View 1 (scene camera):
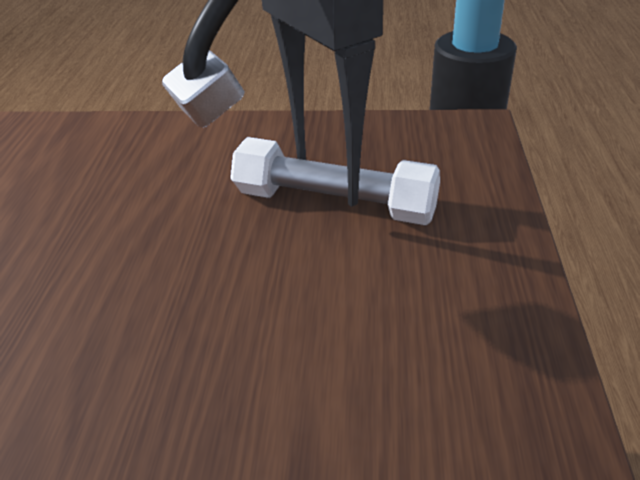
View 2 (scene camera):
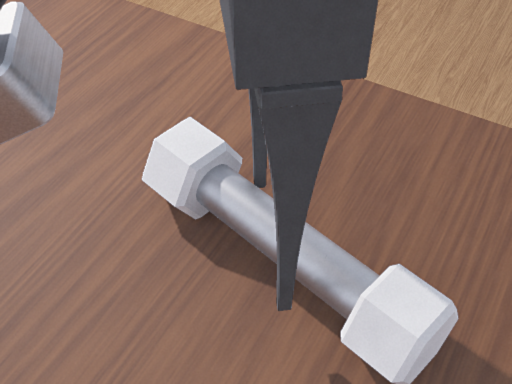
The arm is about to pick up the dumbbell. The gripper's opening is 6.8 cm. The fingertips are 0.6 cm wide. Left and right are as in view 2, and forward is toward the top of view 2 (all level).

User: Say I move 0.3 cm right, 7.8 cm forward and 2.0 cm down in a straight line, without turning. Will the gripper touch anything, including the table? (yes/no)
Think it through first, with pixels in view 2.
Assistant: Path of the gripper's tip: (270, 241) to (273, 153)
Height above the table: 2.1 cm to 0.1 cm
After 1.8 cm, a finger hits the dumbbell at (289, 270).
Answer: yes
